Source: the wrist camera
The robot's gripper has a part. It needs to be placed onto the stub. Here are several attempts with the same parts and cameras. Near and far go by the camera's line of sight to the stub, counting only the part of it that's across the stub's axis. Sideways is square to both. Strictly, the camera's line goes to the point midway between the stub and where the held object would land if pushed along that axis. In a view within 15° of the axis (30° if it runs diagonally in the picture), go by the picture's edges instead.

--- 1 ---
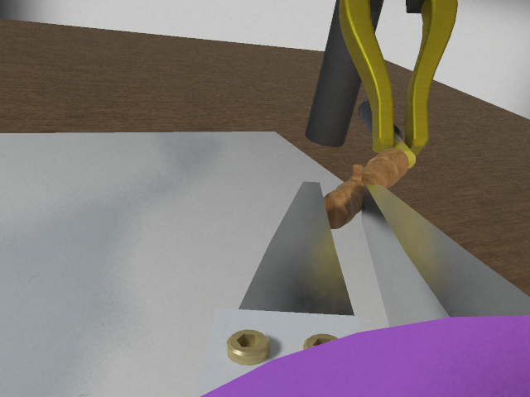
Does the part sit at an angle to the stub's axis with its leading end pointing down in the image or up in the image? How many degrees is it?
down, 1 degree
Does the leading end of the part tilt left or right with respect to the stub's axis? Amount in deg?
right, 26 degrees
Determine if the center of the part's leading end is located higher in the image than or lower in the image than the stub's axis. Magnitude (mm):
higher, 0.8 mm

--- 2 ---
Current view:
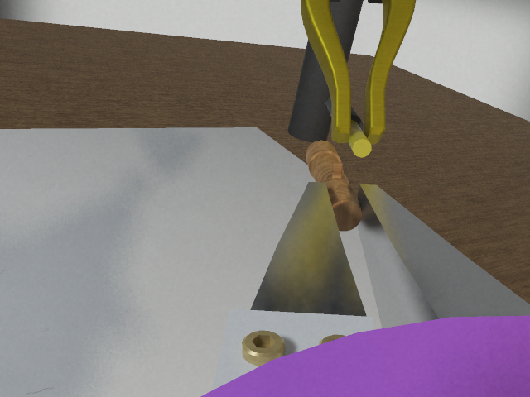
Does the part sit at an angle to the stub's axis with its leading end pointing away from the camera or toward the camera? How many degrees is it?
toward, 1 degree
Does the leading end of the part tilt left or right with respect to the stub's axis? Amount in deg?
left, 2 degrees

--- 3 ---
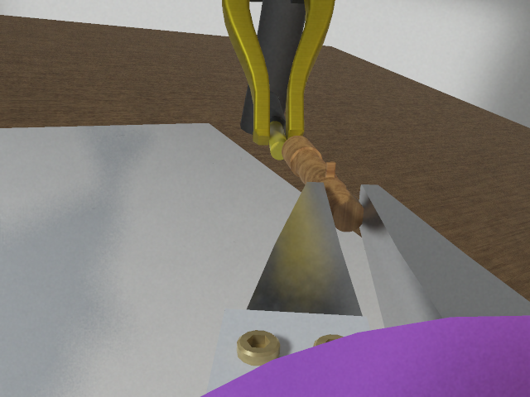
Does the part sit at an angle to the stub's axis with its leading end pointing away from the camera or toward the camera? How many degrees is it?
toward, 4 degrees
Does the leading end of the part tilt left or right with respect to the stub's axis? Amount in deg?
left, 8 degrees

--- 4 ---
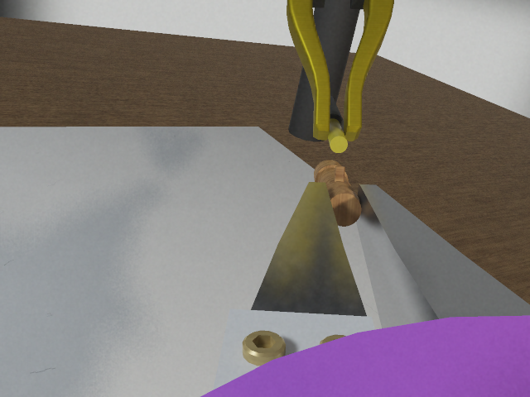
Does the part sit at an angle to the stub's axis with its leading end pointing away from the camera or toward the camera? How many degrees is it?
away, 8 degrees
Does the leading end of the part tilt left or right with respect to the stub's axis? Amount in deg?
left, 2 degrees
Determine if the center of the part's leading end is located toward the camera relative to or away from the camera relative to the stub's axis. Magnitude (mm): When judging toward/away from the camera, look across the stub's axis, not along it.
away, 5.3 mm
